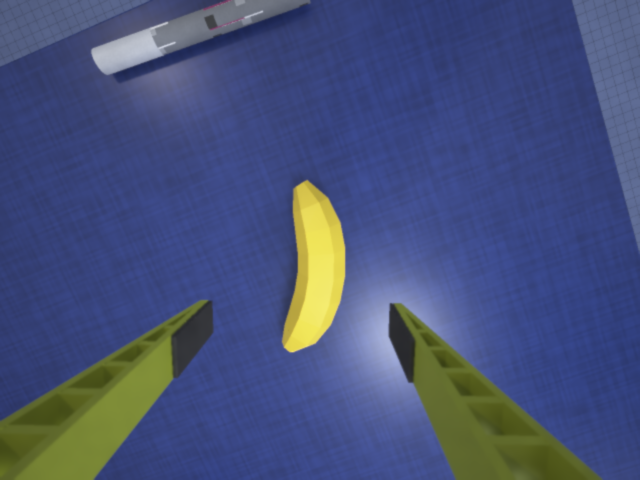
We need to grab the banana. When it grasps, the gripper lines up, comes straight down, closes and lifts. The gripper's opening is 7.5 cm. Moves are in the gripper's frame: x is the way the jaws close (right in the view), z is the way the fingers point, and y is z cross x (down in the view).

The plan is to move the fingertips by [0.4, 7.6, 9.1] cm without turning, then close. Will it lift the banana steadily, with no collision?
No.
